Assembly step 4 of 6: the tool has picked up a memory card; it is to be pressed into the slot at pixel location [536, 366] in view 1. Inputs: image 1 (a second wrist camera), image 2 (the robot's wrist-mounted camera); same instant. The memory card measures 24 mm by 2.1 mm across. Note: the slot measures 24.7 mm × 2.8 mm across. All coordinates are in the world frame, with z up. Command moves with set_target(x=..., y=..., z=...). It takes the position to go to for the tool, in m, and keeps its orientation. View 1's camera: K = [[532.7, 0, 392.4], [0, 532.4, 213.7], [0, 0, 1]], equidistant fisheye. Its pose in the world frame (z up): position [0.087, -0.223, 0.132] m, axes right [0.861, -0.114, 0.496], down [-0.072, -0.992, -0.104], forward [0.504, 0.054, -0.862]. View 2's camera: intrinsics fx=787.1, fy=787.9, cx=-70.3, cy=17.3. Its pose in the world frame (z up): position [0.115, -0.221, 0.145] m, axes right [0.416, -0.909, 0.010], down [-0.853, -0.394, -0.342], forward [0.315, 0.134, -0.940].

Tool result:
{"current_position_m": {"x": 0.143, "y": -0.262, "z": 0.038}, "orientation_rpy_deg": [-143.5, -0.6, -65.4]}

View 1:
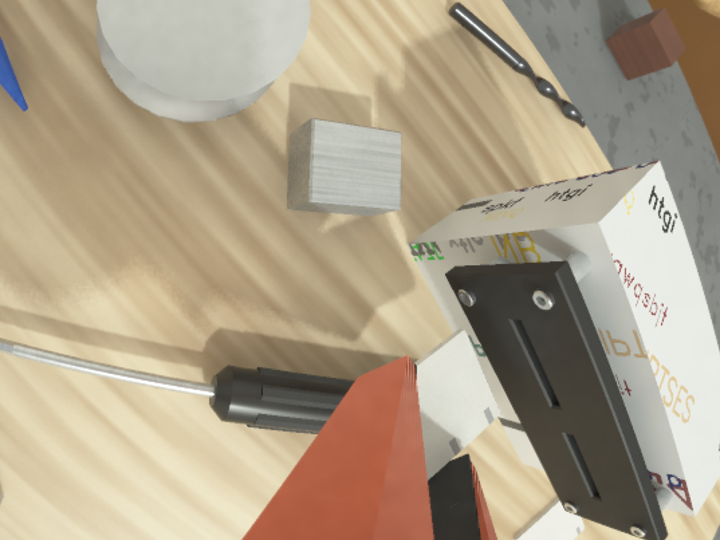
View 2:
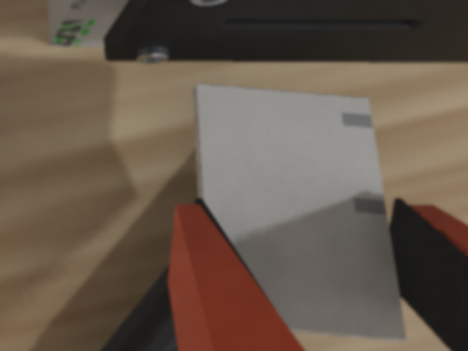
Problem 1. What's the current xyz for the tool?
{"x": 0.143, "y": -0.262, "z": 0.038}
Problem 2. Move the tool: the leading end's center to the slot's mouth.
set_target(x=0.148, y=-0.260, z=0.051)
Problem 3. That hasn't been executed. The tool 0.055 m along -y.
set_target(x=0.143, y=-0.317, z=0.038)
